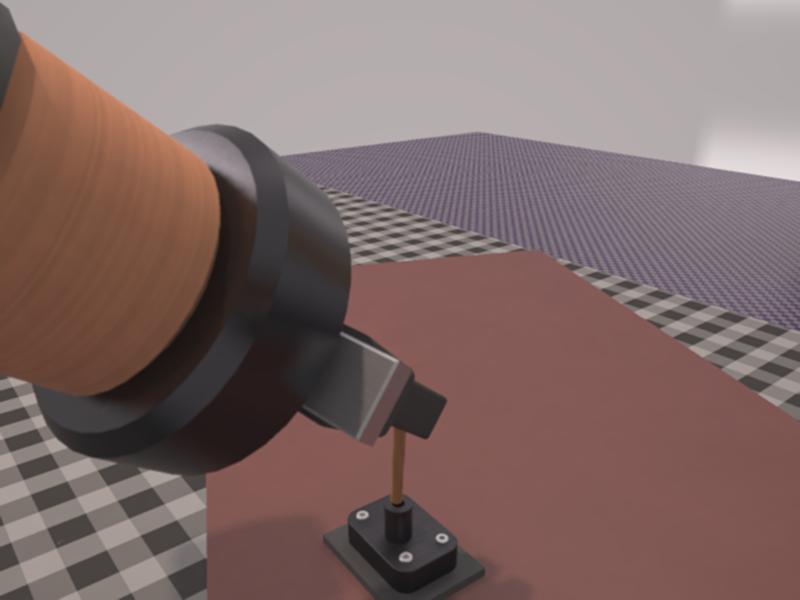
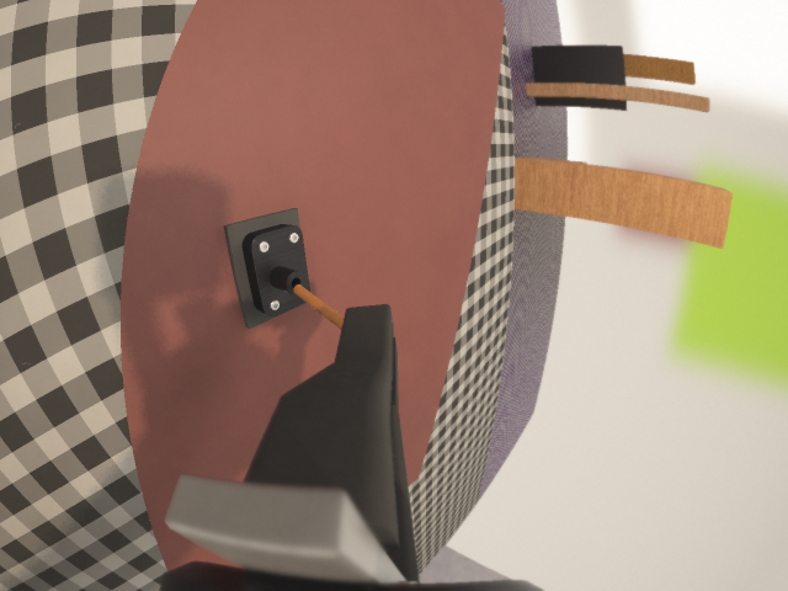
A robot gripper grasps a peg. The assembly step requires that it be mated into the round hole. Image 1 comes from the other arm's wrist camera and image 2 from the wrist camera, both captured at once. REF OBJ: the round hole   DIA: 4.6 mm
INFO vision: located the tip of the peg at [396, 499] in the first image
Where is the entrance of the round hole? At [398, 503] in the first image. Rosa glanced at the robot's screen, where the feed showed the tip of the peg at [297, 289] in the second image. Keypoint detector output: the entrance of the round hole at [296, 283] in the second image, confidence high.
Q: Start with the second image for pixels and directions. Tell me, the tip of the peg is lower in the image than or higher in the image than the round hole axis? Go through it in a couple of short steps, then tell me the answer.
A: Tip at [297, 289], round hole at [296, 283]
Gap along the axis ≈ 3.2 mm
Pushed straight in, it lands at [293, 287]
Its miss has a component of 5.0 px down in the image
Scale that way ≈ 2.46 px/mm
Offset = 5.0 / 2.46 = 2.0 mm
Answer: Lower

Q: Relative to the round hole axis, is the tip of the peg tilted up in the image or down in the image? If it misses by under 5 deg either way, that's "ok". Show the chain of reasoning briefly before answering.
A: Tip at [297, 289]
20 mm back along its center line: [326, 311]
If it were straight, that would be at [329, 300]
The difference has a component of 11.2 px down in the image
At about 2.8 px/mm, that's 11.2 / 2.8 = 4.0 mm
Its rear end leans asin(4.0 / 20) = 12° that way, so its tip points up in the image
Answer: Up

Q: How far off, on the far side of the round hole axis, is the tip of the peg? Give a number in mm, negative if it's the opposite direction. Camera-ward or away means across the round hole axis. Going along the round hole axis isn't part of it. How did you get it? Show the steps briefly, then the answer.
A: The second image: tip at [297, 289], round hole at [296, 283]
The first image: tip at [396, 499], round hole at [398, 503]
Let g be the gap along the axis, d the offset away from the second image's camera, and s the offset downward in the second image
s ≈ 2.0 mm
In the second image it looks 1.3 mm out along the axis: 0.6 g + 0.8 d - 0.01 s = 1.3
In the first image it looks 1.3 mm out along the axis: 0.79 g + 0.01 d - 0.61 s = 1.3
Solving: g = 3.2 mm, d = -0.7 mm
Answer: -0.7
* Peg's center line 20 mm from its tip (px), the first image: [398, 457]
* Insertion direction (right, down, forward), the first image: [0.00, 0.93, 0.37]
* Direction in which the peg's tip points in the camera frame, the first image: [-0.04, 0.83, 0.55]
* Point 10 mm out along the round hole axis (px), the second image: [310, 288]
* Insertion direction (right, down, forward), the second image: [-0.77, -0.22, 0.60]
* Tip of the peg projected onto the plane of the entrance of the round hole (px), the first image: [396, 507]
